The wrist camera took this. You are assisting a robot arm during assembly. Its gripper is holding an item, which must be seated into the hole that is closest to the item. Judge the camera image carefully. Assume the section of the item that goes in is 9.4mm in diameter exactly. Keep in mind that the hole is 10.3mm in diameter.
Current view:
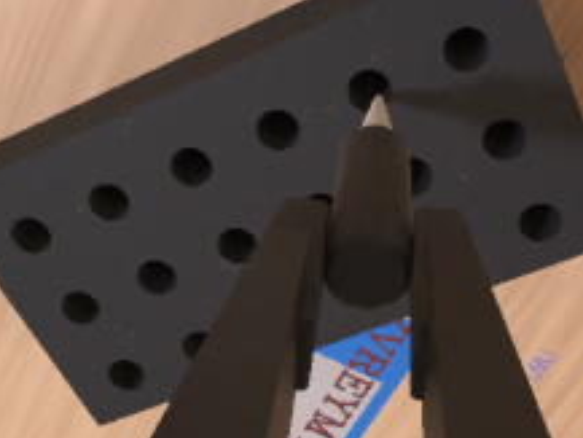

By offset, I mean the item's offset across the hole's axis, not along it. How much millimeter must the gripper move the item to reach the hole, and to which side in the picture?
2 mm to the left
